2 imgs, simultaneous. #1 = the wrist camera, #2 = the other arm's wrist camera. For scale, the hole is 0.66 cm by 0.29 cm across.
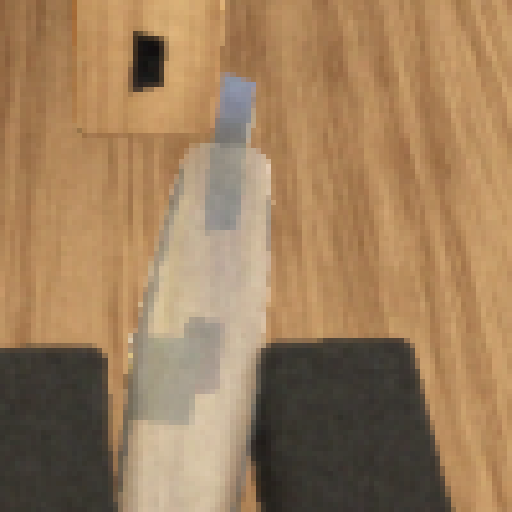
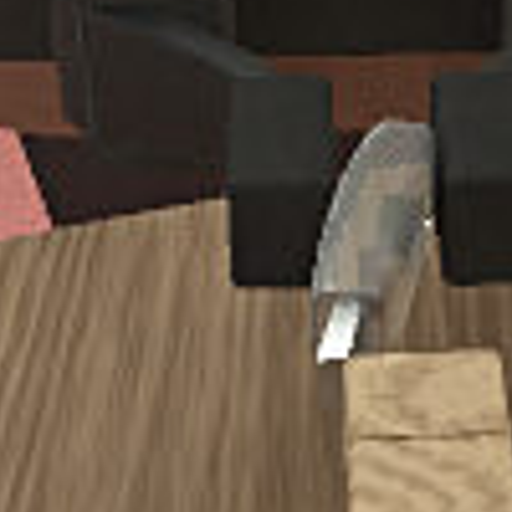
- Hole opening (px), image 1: (148, 62)
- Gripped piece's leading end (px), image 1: (238, 101)
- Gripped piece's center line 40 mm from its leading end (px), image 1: (176, 500)
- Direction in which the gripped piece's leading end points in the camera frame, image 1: [0.18, -0.74, 0.65]
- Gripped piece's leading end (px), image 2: (331, 384)
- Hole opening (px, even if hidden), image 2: (421, 427)
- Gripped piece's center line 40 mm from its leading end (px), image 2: (394, 182)
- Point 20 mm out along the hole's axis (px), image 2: (406, 284)
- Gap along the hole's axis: 5.9 mm
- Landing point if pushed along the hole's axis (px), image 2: (333, 430)
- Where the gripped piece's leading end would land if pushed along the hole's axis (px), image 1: (232, 60)
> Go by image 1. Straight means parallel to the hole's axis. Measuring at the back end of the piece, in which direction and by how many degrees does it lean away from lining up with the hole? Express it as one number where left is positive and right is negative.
+12°
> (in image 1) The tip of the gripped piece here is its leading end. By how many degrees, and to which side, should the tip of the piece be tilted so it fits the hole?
12° to the left
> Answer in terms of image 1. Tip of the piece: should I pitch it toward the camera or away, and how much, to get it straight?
Away, 6°
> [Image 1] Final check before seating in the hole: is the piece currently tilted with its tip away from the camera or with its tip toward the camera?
It is tilted with its tip 6° toward the camera.
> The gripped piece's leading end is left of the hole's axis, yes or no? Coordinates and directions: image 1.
No
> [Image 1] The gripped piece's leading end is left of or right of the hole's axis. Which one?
Right
